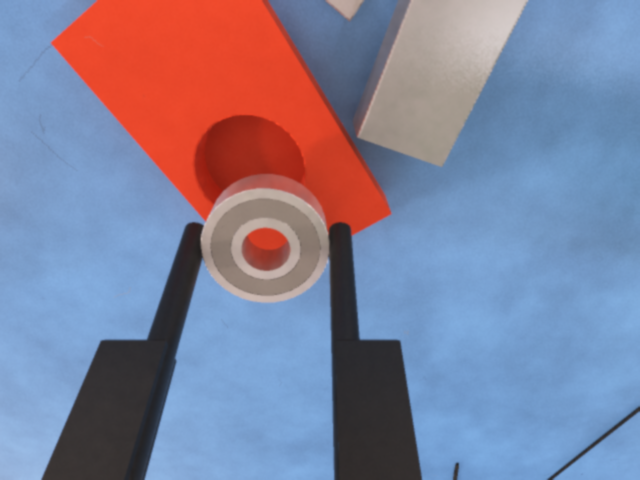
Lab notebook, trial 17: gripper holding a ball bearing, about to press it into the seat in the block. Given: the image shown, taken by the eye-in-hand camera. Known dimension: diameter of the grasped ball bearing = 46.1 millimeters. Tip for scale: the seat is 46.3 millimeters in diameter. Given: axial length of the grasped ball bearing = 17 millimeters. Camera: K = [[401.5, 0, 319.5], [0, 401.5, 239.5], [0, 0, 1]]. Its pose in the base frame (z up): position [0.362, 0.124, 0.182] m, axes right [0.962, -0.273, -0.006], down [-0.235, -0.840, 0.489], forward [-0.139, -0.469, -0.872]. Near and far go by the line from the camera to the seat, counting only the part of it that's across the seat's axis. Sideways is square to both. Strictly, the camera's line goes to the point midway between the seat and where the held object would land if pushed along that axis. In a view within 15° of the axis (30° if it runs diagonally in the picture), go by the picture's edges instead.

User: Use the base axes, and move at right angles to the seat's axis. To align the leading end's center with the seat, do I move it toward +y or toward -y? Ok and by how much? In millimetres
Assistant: +y, 19 mm

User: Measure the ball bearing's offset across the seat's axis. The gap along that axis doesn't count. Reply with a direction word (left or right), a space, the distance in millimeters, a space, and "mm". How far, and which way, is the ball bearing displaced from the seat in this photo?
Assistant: right 15 mm

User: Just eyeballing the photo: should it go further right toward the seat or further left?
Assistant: It should go further left.

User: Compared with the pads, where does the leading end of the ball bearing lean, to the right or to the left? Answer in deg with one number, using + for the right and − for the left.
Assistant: -3.6

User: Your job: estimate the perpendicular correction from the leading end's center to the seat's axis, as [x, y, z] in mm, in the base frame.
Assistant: [-4.0, 19.2, 0.0]

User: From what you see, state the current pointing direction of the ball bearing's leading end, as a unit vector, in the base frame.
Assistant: [-0.08, -0.04, -1.00]

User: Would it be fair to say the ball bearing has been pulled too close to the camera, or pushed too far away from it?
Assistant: pushed

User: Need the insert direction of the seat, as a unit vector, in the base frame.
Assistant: [0.00, 0.00, -1.00]

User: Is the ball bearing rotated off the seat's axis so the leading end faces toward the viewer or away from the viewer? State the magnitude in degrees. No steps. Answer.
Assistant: away, 4.6°

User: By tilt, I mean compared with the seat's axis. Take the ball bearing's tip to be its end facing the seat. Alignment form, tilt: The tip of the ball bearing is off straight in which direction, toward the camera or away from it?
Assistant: The tip is off straight by 4.6° away from the camera.

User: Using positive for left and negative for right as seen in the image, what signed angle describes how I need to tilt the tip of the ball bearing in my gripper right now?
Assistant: -2.4°

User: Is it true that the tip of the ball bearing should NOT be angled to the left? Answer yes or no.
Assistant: yes
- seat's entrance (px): (249, 171)
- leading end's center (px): (268, 230)
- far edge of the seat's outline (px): (235, 217)
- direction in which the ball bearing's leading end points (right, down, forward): [-0.06, -0.43, 0.90]
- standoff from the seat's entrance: 19 mm
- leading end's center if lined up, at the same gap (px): (241, 189)
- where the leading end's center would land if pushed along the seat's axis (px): (273, 209)
